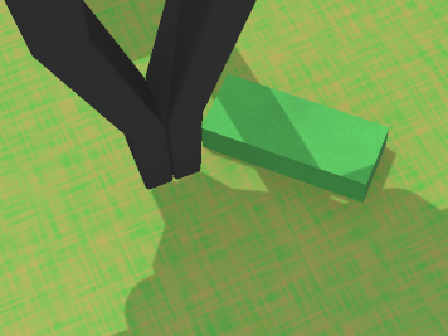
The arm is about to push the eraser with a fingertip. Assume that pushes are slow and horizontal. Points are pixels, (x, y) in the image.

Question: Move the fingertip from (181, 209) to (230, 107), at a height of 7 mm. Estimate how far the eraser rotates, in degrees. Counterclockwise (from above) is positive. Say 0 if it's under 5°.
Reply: -36
